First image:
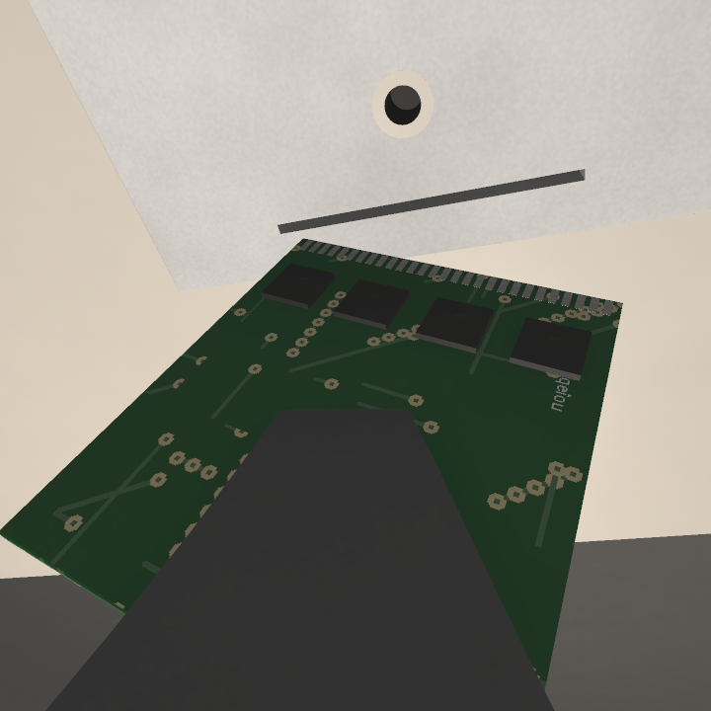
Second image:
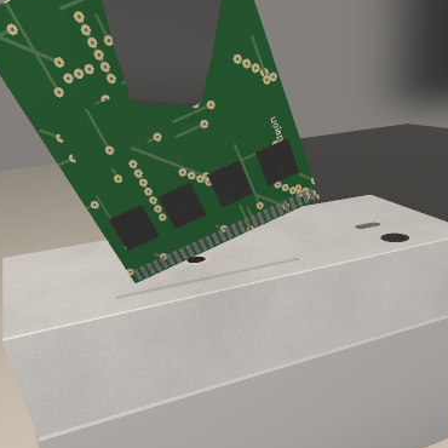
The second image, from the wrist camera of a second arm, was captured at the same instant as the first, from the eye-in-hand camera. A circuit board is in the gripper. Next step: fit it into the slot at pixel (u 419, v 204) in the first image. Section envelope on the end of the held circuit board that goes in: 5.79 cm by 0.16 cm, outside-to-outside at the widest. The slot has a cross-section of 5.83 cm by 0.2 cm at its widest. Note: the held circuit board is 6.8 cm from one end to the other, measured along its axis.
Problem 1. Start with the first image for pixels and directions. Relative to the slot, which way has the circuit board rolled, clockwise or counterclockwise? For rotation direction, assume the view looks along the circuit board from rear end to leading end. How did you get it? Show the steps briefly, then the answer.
Across its leading end, its midline runs from [308, 242] to [615, 305]
Matched to the slot, that would run from [313, 265] to [621, 275]
So it's rolled about 11° clockwise
Final answer: clockwise
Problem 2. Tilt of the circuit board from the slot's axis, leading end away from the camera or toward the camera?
toward
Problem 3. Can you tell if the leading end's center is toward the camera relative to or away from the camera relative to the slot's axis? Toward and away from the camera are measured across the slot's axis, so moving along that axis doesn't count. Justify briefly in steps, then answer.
The first image: leading end at [443, 269], slot at [419, 204]
The second image: leading end at [227, 239], slot at [213, 276]
Let g be the gap along the axis, d the offset away from the first image's camera, and s the offset to the right in the first image
s ≈ 5.1 mm
In the first image it looks 10.7 mm out along the axis: 0.37 g + 0.93 d - 0.06 s = 10.7
In the second image it looks 10.0 mm out along the axis: 0.93 g - 0.37 d + 0.02 s = 10.0
Solving: g = 13.3 mm, d = 6.6 mm
Final answer: away
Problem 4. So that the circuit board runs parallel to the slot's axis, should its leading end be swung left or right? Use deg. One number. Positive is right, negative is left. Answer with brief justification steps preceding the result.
Leading end at [443, 269]
30 mm back along its center line: [370, 384]
If it were straight, that would be at [441, 382]
The difference has a component of 70.9 px left
At about 7.43 px/mm, that's 70.9 / 7.43 = 9.5 mm
Its rear end leans asin(9.5 / 30) = 18° that way, so its leading end points right
Final answer: -18
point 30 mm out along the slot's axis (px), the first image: [409, 285]
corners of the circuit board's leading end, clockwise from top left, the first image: [307, 238], [617, 301], [614, 309], [308, 245]
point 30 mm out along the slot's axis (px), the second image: [200, 176]
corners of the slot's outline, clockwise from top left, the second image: [116, 296], [295, 258], [297, 259], [117, 298]
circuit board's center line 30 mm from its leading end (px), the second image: [179, 138]
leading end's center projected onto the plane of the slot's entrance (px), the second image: [232, 282]
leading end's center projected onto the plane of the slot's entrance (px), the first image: [444, 236]
